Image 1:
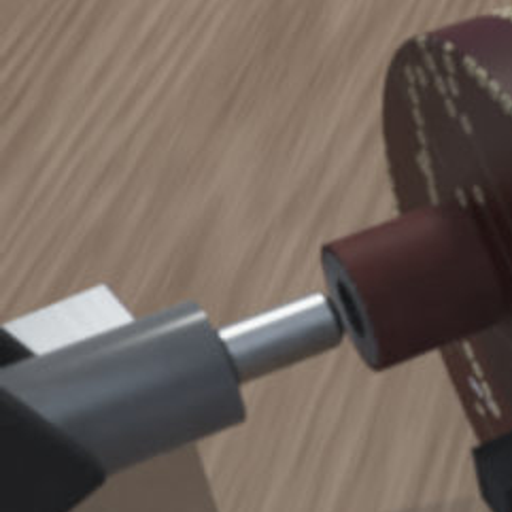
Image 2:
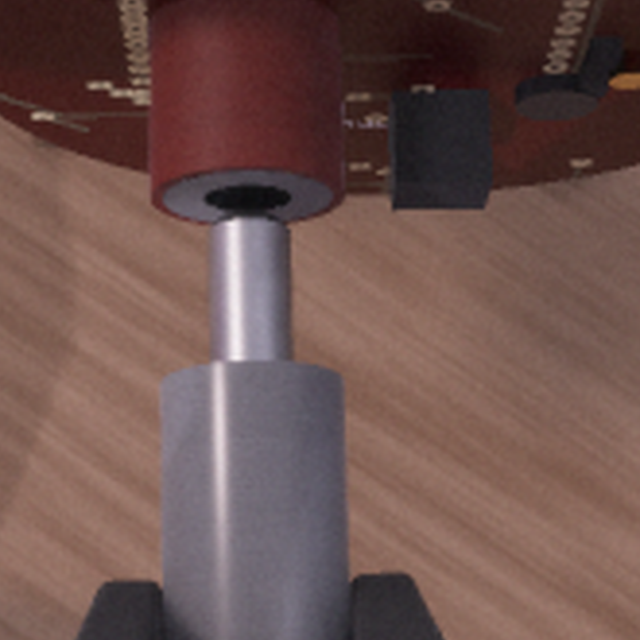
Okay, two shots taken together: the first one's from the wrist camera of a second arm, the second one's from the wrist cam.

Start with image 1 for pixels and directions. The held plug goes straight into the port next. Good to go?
Yes. It's lined up and straight, so push it straight in.
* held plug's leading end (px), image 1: (336, 315)
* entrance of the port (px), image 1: (350, 308)
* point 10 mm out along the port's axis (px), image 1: (244, 349)
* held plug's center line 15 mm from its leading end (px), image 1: (173, 378)
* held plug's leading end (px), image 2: (248, 219)
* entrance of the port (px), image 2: (248, 198)
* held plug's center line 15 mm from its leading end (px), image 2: (253, 443)
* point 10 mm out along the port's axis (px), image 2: (251, 345)
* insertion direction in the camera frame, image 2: [-0.04, -0.97, 0.25]
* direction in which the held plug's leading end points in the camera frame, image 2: [-0.04, -0.97, 0.24]
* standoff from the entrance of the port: 1.4 mm
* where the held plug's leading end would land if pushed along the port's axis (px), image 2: (248, 198)
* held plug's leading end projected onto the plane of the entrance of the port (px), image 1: (351, 310)
